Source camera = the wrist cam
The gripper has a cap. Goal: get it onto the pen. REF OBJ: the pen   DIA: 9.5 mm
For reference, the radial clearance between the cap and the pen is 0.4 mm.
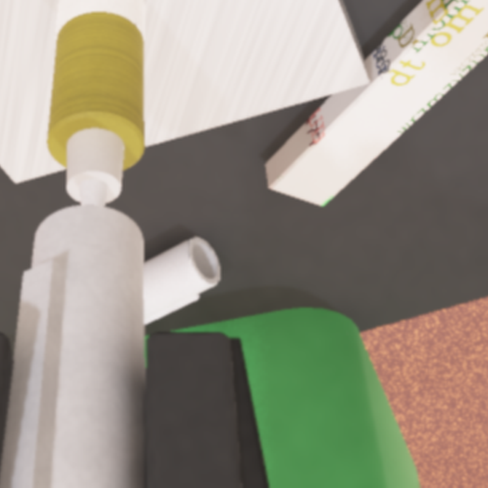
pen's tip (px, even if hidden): (92, 217)
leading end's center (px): (89, 241)
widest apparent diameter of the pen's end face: 18 px
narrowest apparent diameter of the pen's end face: 11 px
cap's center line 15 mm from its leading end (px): (84, 345)
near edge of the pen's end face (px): (92, 211)
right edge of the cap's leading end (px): (142, 242)
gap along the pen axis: 17.5 mm
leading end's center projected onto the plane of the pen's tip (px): (94, 133)
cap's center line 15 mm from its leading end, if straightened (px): (84, 354)

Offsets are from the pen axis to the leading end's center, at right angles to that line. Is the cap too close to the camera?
Yes.

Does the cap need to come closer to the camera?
No.

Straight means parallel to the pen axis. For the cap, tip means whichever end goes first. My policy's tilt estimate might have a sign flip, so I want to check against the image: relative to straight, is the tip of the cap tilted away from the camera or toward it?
The tip is tilted away from the camera.

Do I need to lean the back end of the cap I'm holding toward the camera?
No.
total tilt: 6.9°
